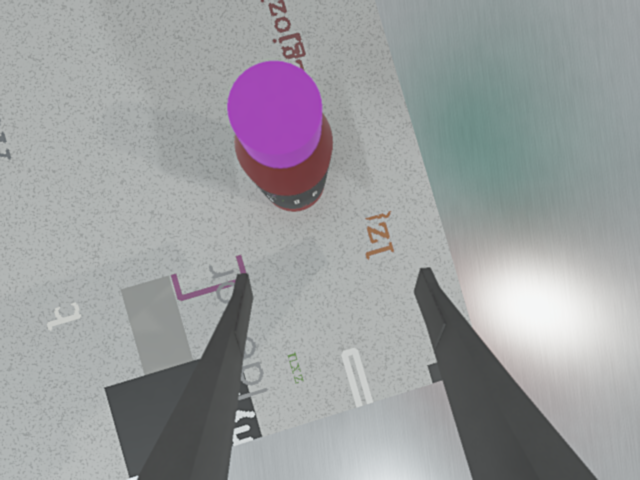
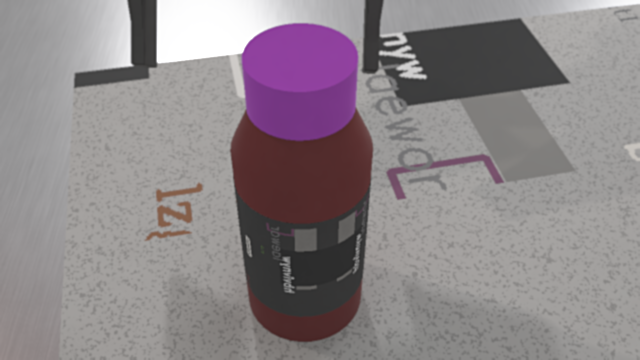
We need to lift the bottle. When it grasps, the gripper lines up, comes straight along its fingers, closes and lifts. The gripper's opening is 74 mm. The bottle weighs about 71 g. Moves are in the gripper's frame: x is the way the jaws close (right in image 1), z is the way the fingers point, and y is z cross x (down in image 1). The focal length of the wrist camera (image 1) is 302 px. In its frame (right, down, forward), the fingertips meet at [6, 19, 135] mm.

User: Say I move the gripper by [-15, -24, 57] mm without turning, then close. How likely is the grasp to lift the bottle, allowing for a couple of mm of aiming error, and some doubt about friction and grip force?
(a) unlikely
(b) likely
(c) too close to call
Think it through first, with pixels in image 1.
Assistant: Open fingertips: [230, 178] and [367, 175]
Their height above the table: 23 mm
Way in: clear.
The fingers overlap it by 33 mm from their tips.
Width at the pads: 38 mm
Once gripped, the pads press on it head-on.
Weight: about 71 g
Center of mass: [288, 160]
The pads can hold that.
Answer: b
